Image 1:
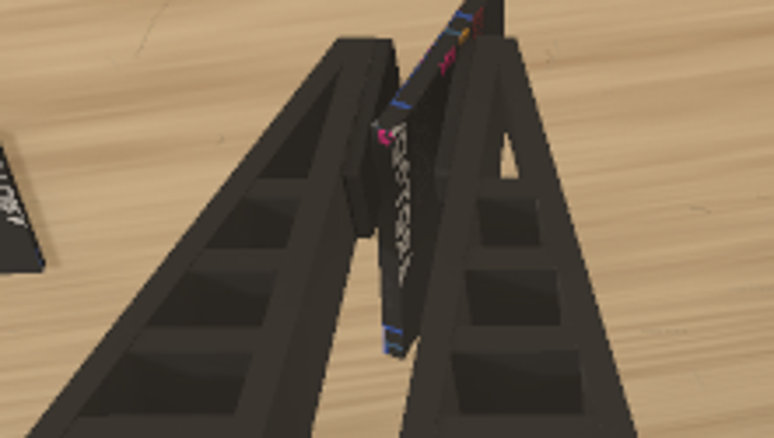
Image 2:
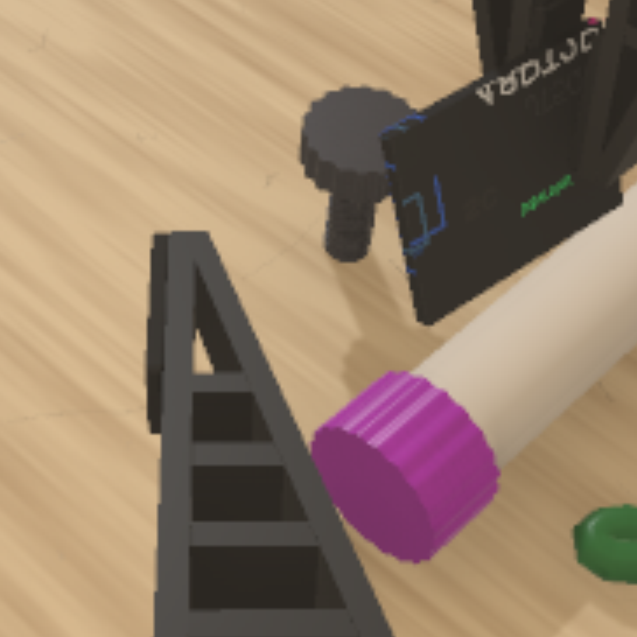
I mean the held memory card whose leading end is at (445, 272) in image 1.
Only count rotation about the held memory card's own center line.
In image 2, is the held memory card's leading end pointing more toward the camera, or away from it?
Toward
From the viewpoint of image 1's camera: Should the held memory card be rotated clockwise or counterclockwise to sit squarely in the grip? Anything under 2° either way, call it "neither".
Counterclockwise
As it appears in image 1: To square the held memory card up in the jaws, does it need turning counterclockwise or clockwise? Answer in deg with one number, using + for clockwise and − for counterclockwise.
-17.9
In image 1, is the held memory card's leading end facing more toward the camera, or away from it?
Away
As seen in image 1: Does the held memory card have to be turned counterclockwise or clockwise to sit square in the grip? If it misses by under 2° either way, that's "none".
Counterclockwise
